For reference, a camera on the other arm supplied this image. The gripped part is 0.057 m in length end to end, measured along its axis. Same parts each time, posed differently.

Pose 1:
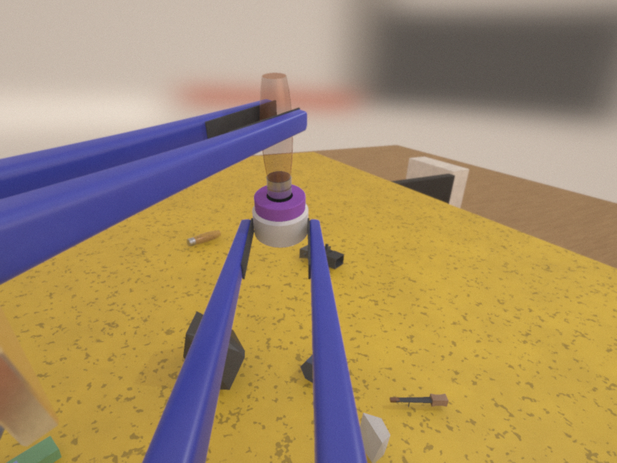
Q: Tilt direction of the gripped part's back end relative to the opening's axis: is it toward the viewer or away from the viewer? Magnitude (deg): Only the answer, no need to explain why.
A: 0°
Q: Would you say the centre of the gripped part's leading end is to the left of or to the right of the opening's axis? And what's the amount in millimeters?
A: 0 mm
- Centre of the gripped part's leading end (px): (279, 193)

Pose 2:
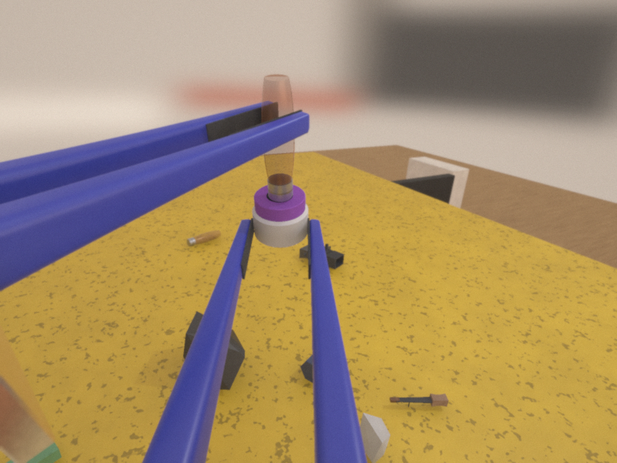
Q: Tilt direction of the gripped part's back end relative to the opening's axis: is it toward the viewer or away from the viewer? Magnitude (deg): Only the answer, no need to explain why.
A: 1° toward
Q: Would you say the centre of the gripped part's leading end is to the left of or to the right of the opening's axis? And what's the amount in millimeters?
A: 0 mm
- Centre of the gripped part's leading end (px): (280, 195)

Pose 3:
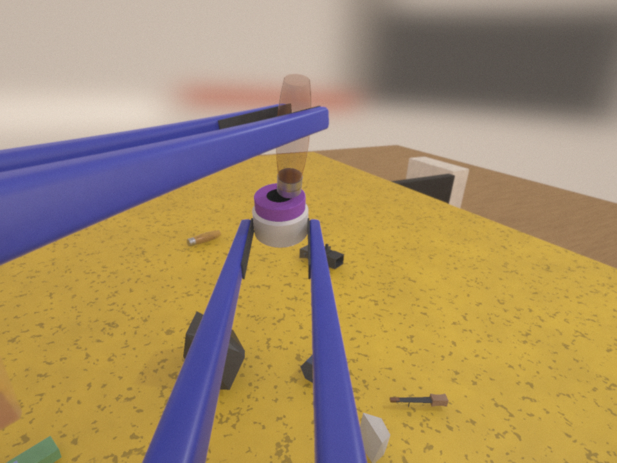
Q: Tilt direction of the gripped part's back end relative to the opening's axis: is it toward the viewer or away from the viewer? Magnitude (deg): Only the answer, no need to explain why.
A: 11° toward
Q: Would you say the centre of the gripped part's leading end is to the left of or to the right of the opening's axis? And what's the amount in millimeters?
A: 5 mm right
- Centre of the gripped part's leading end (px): (289, 190)
